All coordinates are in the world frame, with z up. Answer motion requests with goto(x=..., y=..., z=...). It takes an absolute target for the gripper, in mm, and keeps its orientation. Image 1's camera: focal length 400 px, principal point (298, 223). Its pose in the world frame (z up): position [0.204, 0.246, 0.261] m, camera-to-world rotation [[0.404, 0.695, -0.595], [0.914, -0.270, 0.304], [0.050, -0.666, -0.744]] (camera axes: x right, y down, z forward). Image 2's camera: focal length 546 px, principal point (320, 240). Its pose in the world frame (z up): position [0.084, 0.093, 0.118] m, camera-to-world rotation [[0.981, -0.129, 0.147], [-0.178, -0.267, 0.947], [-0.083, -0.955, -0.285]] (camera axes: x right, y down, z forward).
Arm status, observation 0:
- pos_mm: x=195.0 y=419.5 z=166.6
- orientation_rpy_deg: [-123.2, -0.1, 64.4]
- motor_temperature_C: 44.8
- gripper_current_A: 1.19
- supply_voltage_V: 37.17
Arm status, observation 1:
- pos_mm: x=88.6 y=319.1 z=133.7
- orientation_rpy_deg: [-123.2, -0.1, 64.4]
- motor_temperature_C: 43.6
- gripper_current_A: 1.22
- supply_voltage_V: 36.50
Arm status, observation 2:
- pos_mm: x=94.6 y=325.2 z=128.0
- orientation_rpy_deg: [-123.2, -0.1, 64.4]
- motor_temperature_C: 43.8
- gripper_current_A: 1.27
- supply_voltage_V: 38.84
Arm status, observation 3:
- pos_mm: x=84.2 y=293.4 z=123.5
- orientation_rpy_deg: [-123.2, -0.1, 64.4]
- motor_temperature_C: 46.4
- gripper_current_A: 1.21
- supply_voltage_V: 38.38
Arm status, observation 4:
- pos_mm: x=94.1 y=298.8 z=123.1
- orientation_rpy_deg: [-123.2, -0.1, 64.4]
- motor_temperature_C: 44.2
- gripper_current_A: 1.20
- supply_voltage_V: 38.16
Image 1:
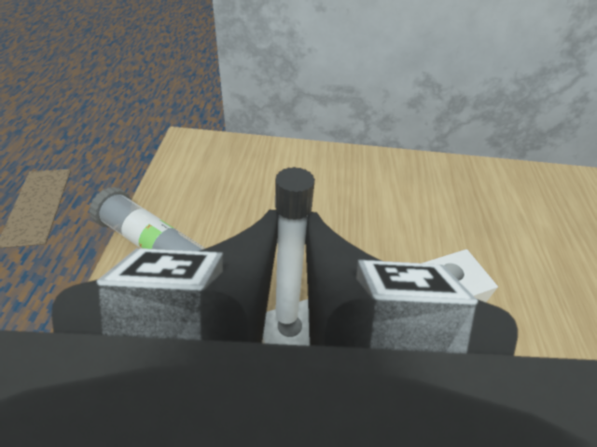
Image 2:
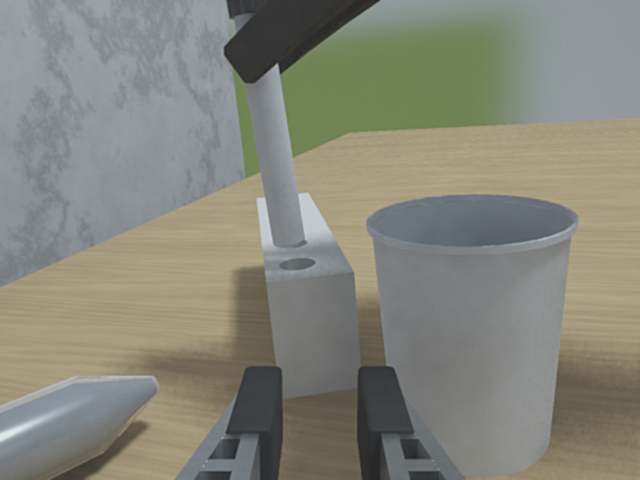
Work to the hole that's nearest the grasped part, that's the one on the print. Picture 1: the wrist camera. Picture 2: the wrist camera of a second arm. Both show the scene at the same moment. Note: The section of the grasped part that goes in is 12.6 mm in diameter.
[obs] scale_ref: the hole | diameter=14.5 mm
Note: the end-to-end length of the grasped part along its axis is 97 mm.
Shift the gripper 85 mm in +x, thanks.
goto(x=179.1, y=298.8, z=123.1)
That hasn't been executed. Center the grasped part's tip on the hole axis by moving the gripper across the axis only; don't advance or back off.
goto(x=96.5, y=300.0, z=123.1)
